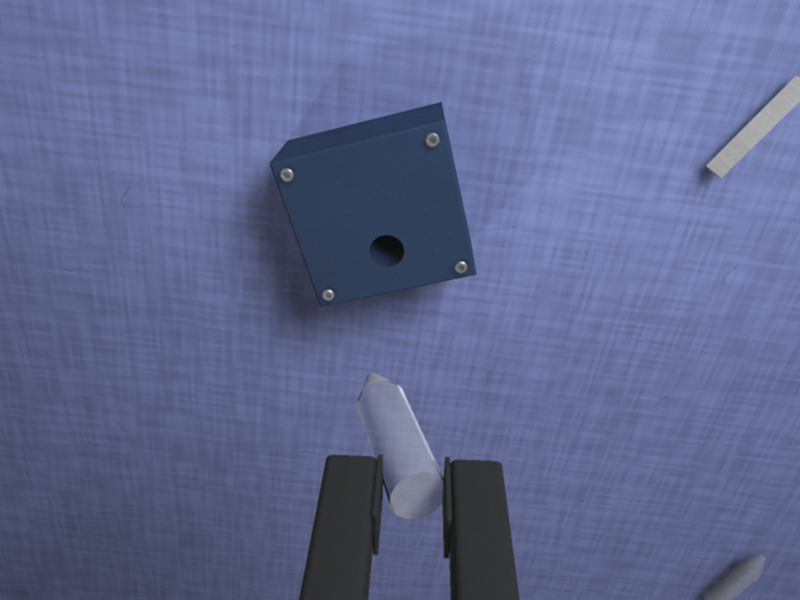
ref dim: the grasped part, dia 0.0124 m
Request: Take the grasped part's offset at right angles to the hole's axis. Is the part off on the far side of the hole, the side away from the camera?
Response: No
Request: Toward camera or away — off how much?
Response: 1.2 mm toward the camera.
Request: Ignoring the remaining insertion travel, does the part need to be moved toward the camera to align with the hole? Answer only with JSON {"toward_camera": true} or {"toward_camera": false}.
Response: {"toward_camera": false}
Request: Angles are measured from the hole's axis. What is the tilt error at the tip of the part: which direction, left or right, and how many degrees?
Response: Left, 16°
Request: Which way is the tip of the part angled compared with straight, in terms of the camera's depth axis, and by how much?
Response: Away from the camera, 5°
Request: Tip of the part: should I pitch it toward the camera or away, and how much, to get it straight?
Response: Toward, 5°
